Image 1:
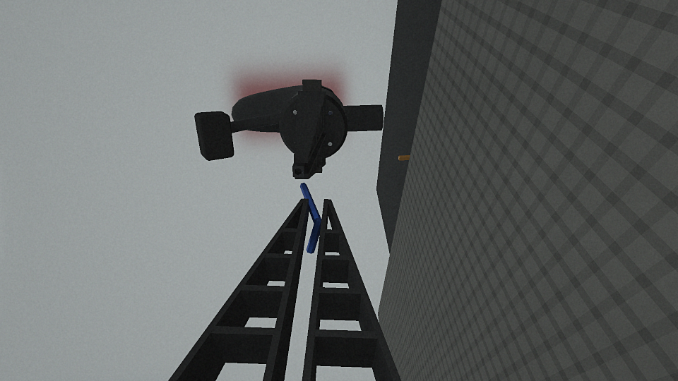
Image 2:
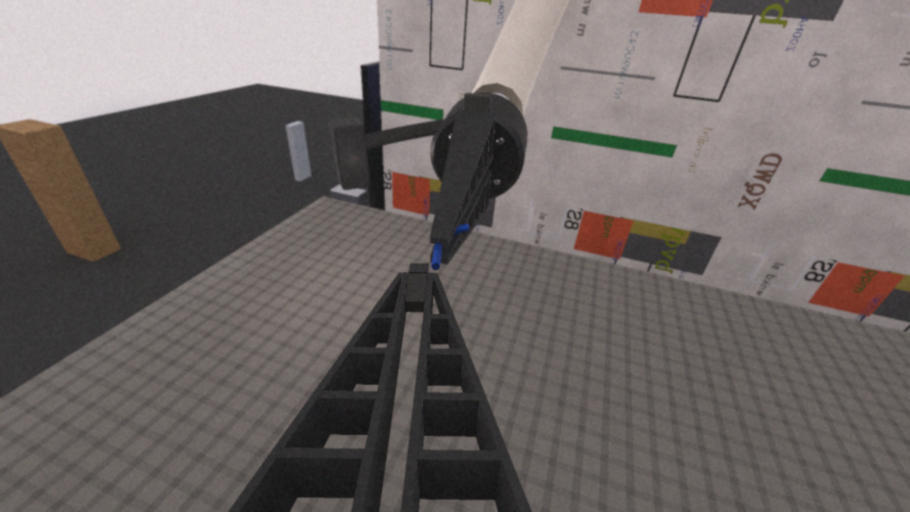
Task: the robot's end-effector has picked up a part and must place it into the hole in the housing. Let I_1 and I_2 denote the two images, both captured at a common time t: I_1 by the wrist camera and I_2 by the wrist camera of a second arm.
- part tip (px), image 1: (303, 185)
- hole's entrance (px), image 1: (298, 171)
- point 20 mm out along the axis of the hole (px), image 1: (294, 183)
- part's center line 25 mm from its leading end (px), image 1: (309, 202)
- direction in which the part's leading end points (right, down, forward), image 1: [-0.27, -0.41, 0.87]
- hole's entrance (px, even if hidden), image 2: (419, 269)
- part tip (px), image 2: (435, 266)
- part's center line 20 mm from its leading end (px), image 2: (437, 251)
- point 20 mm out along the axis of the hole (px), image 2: (422, 244)
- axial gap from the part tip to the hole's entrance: 7.9 mm
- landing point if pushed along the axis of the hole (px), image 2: (434, 277)
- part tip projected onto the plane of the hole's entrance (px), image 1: (304, 180)

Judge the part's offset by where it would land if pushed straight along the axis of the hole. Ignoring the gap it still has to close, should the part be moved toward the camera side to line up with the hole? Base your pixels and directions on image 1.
Yes

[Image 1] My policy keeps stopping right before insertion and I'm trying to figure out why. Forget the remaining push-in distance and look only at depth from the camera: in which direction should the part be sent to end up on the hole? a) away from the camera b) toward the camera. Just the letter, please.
b

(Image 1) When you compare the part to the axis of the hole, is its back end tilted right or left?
right

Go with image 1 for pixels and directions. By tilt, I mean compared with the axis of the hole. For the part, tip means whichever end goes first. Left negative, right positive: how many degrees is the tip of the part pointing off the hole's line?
-14°

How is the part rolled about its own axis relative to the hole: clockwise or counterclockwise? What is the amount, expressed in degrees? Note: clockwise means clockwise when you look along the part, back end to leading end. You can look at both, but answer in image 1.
Unclear from this view: somewhere between 33° clockwise and 5° clockwise. A closer look or another angle would help.

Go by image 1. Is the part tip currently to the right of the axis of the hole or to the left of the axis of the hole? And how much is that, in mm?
5.7 mm right

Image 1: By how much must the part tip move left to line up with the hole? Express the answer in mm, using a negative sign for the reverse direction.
5.7
